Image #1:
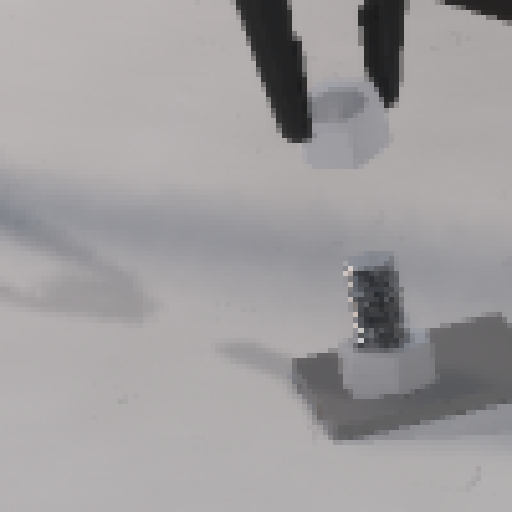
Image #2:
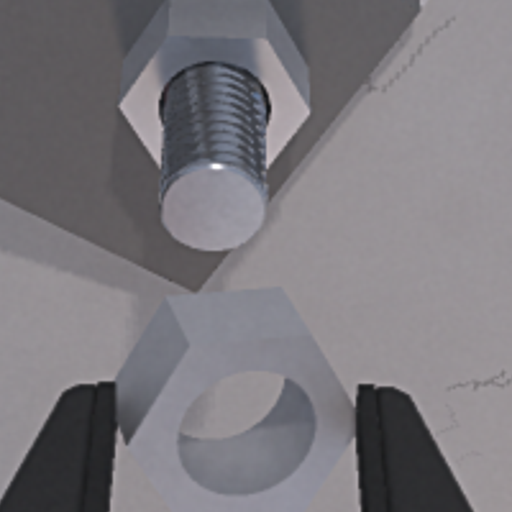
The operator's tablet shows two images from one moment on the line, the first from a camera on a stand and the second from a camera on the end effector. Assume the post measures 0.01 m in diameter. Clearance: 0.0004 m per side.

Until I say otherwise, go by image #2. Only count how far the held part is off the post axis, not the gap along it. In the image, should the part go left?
Yes
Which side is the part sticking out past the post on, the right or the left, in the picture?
right
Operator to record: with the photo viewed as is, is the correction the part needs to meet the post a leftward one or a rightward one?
Leftward
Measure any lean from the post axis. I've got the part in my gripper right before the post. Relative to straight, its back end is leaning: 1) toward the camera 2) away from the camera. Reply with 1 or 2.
1
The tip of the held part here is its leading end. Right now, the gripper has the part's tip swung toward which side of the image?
Left
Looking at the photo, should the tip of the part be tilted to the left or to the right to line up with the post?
To the right.
